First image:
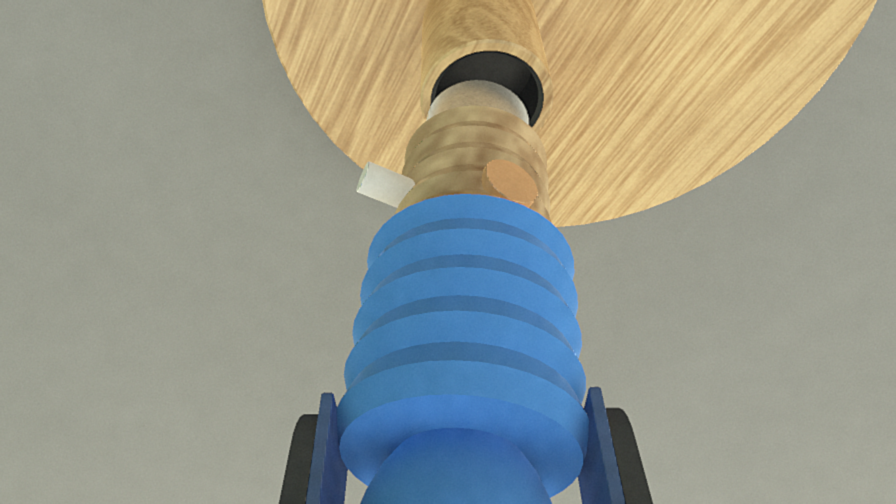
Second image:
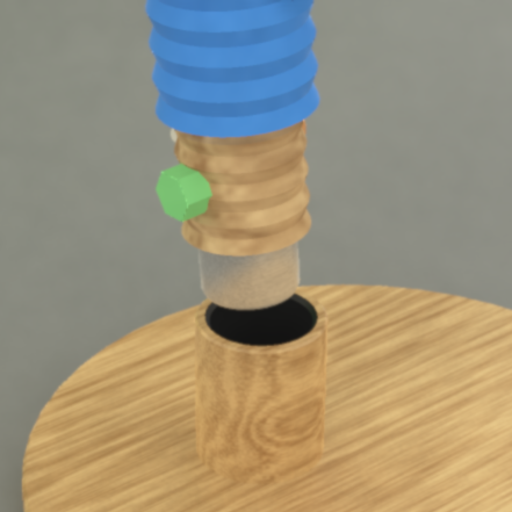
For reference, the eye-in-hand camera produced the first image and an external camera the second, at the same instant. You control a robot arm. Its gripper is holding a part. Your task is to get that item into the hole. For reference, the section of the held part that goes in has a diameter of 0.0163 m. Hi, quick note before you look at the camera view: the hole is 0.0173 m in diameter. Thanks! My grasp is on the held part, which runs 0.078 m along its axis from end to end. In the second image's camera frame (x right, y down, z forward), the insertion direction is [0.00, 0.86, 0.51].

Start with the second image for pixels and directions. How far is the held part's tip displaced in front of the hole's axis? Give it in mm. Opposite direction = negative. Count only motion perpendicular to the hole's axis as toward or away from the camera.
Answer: -0.5

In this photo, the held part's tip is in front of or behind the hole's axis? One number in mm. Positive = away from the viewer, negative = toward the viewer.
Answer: 0.5

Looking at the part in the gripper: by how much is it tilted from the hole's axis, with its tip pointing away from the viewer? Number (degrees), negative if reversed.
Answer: -2

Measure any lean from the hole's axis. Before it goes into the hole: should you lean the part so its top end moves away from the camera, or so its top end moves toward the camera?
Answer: toward

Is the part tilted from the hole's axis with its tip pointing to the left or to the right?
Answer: Right
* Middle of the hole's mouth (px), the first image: [486, 102]
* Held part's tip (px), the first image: [477, 123]
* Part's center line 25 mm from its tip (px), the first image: [472, 230]
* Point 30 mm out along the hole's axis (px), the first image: [499, 225]
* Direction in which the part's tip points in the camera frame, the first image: [0.06, -0.71, 0.70]
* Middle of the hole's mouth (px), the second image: [261, 315]
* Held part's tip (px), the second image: [250, 286]
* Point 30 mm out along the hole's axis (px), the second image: [263, 154]
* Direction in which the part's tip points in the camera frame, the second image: [0.07, 0.87, 0.48]
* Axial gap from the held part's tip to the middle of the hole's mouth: 5.4 mm
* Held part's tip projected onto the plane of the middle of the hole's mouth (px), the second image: [250, 314]
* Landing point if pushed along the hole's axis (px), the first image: [476, 104]
